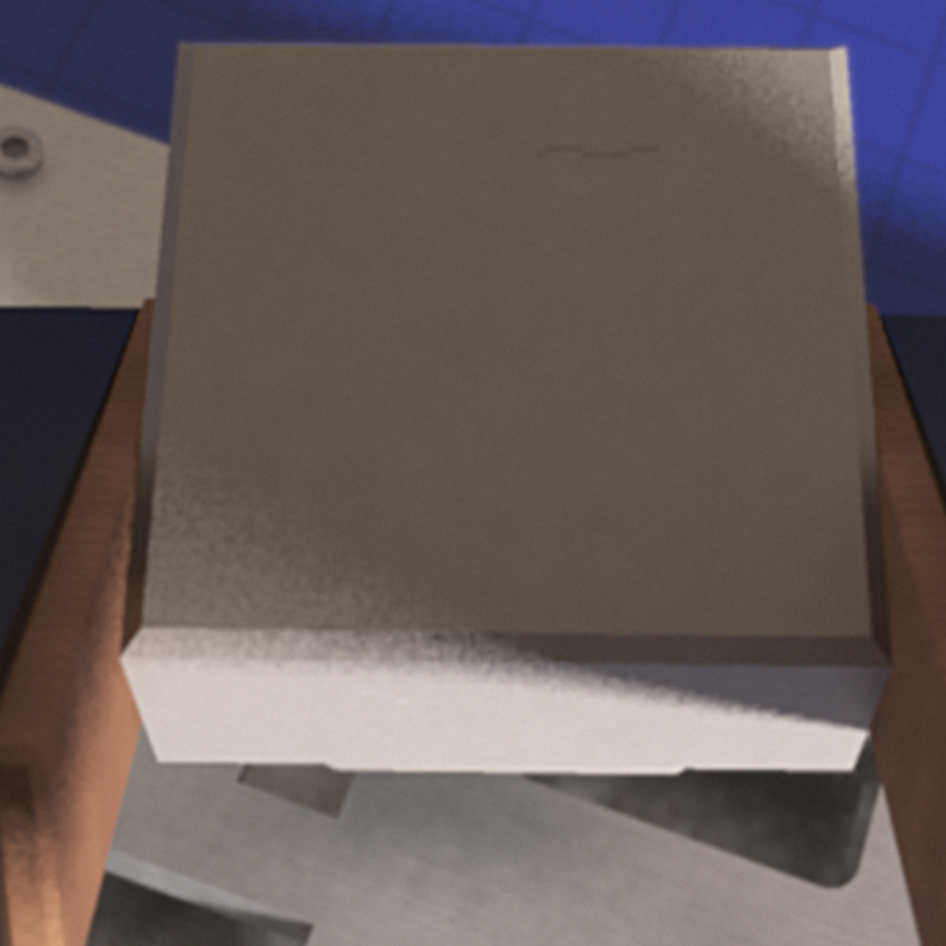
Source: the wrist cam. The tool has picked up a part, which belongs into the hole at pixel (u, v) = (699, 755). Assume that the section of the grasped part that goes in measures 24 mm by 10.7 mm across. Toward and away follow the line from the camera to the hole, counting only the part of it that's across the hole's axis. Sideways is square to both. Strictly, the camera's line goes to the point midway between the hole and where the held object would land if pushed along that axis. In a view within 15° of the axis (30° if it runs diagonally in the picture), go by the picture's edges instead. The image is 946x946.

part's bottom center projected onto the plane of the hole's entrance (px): [485, 744]
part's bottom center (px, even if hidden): [505, 698]
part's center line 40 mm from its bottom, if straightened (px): [623, 423]
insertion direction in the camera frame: [-0.13, 0.44, 0.89]
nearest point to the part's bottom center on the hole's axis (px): [730, 711]

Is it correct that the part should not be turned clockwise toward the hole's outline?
No

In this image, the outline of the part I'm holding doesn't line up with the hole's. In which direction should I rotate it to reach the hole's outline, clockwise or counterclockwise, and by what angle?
Clockwise, 17.5°.
